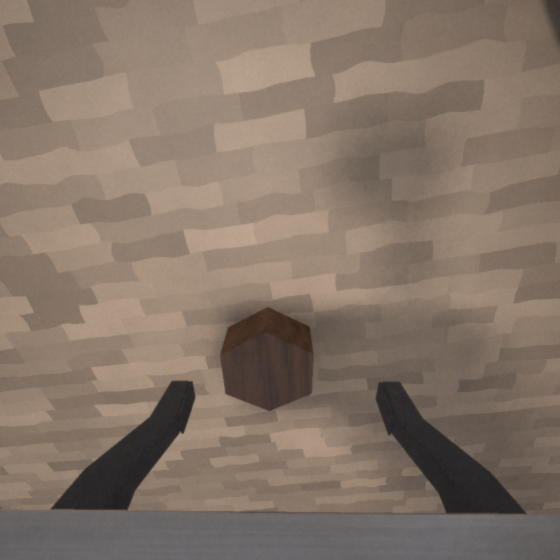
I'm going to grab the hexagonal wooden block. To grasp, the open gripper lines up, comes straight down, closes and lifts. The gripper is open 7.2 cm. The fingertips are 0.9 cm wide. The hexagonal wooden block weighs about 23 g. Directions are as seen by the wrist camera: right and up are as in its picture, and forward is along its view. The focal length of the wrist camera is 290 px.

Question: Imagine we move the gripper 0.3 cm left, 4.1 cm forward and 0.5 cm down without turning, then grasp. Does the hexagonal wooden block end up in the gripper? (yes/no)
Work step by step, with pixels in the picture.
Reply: Open fingertips: (211, 370) and (346, 370)
Their height above the table: 1.1 cm
Way in: clear.
The fingers overlap it by 1.1 cm from their tips.
Width at the pads: 4.4 cm
Once gripped, the pads press on it head-on.
Weight: about 23 g
Center of mass: (268, 359), 0.7 cm horizontally from the middle of where it's gripped
The pads can hold that.
Answer: yes

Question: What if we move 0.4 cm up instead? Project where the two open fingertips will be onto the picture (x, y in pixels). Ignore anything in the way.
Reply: (194, 379) and (376, 380)

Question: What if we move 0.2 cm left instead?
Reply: (188, 389) and (370, 390)

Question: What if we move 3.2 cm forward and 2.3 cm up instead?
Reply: (213, 319) and (355, 320)

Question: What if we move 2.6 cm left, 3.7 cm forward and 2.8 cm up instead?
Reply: (164, 310) and (302, 310)

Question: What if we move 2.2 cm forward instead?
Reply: (207, 371) and (361, 372)

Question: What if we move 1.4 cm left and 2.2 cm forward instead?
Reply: (179, 371) and (332, 372)
